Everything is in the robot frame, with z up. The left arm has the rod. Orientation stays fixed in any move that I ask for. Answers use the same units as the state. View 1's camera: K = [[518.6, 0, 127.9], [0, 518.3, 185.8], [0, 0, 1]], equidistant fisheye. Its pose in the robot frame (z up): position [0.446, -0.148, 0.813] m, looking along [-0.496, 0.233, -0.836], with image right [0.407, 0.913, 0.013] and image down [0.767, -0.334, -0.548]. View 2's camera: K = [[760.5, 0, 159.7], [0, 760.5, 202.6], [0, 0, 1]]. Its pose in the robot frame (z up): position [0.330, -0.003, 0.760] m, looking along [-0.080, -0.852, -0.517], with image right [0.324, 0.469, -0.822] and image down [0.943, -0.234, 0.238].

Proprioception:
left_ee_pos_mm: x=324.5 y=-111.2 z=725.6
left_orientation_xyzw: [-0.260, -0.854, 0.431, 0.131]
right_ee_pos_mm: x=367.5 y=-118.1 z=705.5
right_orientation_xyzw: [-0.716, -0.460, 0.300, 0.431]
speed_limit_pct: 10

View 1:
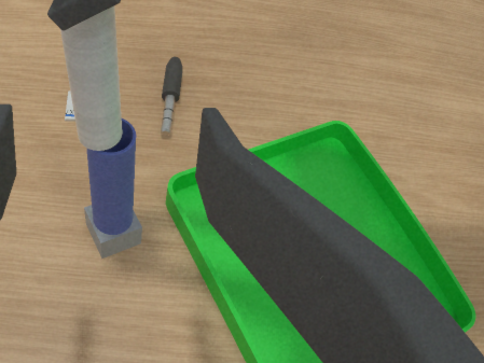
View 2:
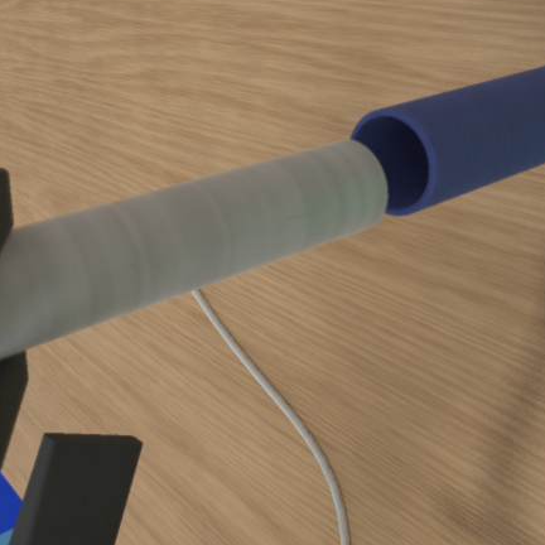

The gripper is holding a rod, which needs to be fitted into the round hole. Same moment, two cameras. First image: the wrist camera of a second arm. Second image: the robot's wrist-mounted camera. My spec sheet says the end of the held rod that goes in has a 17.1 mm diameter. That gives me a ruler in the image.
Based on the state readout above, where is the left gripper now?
x=324.5 y=-111.2 z=725.6
